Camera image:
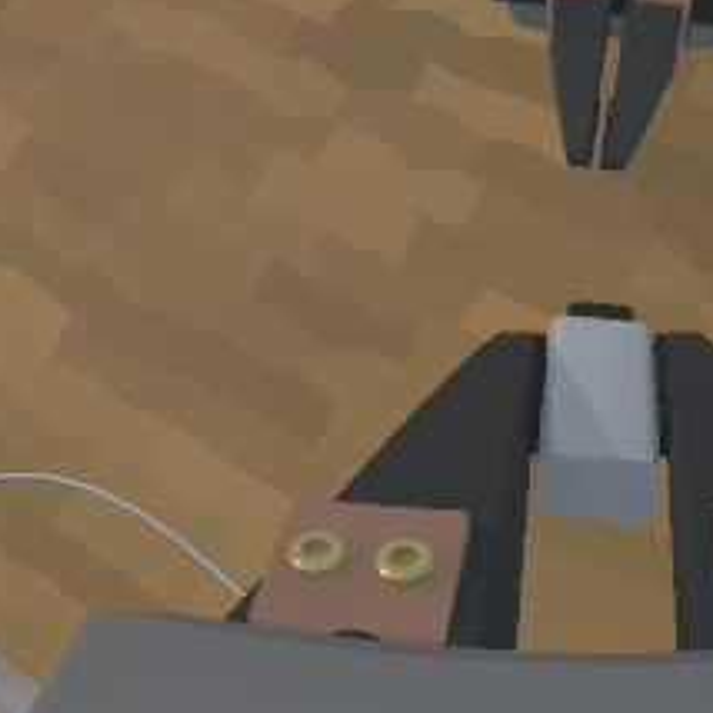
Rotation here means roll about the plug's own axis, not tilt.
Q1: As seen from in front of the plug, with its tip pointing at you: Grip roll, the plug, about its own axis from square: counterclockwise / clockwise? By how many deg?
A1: counterclockwise, 7°
